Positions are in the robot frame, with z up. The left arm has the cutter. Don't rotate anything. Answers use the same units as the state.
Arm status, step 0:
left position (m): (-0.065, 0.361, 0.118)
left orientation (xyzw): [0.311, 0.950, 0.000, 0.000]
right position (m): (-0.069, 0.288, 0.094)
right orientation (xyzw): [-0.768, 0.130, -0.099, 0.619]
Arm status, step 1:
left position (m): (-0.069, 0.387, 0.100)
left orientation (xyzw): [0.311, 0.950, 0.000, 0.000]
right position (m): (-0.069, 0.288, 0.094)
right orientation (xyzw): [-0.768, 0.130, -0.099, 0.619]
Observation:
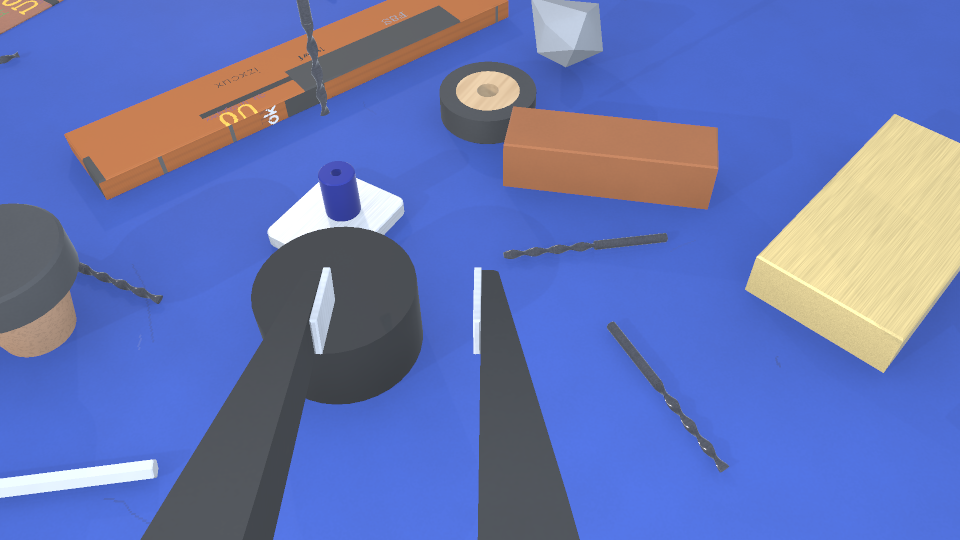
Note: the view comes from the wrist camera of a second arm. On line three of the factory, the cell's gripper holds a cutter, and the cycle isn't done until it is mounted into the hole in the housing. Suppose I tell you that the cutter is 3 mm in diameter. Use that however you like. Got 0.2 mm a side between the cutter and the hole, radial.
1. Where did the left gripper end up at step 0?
(-0.065, 0.361, 0.118)

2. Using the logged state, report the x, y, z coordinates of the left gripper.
(-0.069, 0.387, 0.100)

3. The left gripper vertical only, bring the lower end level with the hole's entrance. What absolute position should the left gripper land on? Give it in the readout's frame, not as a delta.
(-0.069, 0.387, 0.070)
